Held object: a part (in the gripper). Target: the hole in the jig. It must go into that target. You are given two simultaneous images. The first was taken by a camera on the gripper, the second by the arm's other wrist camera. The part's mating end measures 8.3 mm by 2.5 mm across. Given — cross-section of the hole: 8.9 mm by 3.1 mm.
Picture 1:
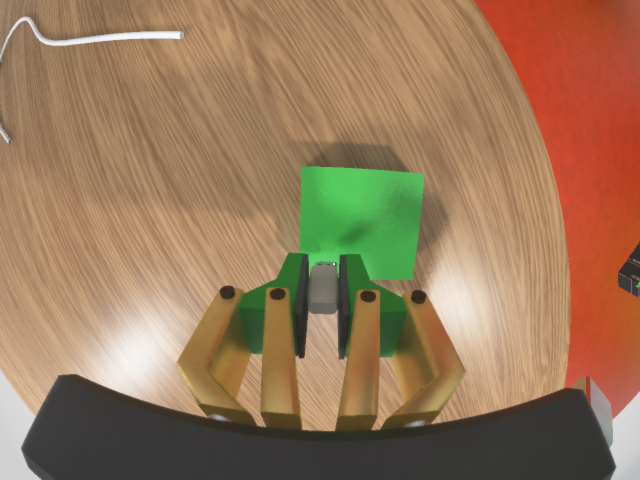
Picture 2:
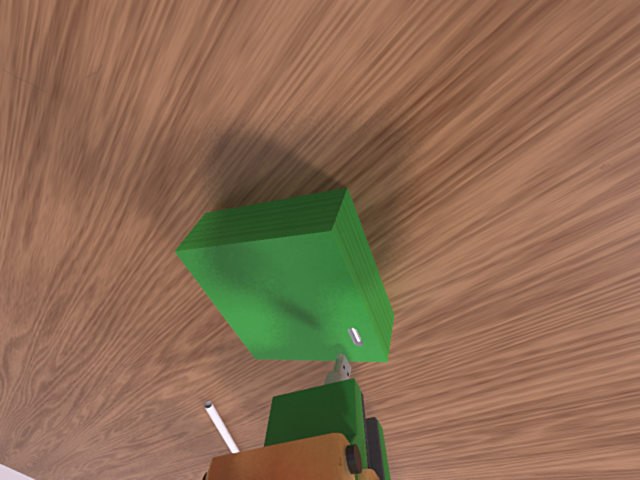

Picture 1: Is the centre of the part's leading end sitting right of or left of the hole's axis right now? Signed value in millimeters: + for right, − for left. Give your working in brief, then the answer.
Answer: Leading end at (324, 264), hole at (327, 264)
Gap along the axis ≈ 7.5 mm
Pushed straight in, it lands at (324, 259)
Its miss has a component of 3.5 px left
Scale that way ≈ 2.13 px/mm
Offset = 3.5 / 2.13 = 1.6 mm
=> -1.6
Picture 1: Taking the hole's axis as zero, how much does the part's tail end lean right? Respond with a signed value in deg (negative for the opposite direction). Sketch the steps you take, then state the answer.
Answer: Leading end at (324, 264)
30 mm back along its center line: (323, 294)
If it were straight, that would be at (323, 294)
The difference has a component of 0.0 px right
At about 2.96 px/mm, that's 0.0 / 2.96 = 0.0 mm
Its tail end leans asin(0.0 / 30) = 0° that way
=> 0
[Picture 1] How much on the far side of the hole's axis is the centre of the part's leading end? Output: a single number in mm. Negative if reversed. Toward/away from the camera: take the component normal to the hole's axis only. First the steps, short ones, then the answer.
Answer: Picture 1: leading end at (324, 264), hole at (327, 264)
Picture 2: leading end at (344, 360), hole at (355, 337)
Let g be the gap along the axis, d the offset away from picture 1's camera, and s the offset to the right in picture 1
s ≈ -1.6 mm
In picture 1 it looks 0.0 mm out along the axis: 0.34 g + 0.94 d + 0.02 s = 0.0
In picture 2 it looks 7.7 mm out along the axis: 0.83 g - 0.25 d - 0.5 s = 7.7
Solving: g = 7.5 mm, d = -2.7 mm
=> -2.7
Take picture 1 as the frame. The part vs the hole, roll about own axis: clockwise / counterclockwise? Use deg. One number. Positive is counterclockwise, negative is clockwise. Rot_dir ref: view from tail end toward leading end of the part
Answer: +1
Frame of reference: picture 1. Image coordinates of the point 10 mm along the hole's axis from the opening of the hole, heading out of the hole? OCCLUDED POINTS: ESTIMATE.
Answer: (327, 272)
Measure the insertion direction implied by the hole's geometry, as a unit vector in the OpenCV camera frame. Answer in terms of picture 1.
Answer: [0.03, -0.26, 0.97]
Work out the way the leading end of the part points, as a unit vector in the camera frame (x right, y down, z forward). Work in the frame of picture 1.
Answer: [0.03, -0.25, 0.97]
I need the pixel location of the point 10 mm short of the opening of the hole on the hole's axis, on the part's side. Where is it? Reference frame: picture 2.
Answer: (349, 365)
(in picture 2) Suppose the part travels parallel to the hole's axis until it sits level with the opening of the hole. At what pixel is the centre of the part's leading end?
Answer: (349, 340)
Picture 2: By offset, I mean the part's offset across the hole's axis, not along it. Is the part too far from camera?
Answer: Yes
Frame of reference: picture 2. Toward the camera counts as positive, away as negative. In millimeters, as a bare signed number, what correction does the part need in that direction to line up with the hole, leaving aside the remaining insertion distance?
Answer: 2.7
